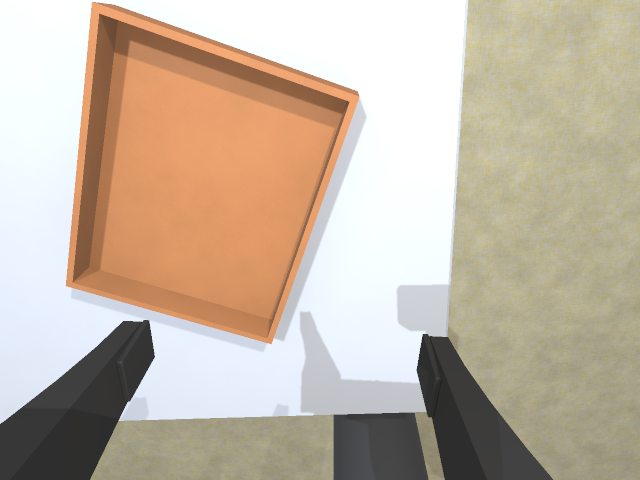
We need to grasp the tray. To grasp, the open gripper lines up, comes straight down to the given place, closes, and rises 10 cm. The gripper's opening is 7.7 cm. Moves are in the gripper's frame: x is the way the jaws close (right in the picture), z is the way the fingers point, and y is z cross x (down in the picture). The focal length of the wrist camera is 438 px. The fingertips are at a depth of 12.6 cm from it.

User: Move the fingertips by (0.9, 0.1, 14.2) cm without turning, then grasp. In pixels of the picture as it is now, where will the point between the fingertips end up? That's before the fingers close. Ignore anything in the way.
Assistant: (325, 190)

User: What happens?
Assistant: It's held firmly, and lifts cleanly.
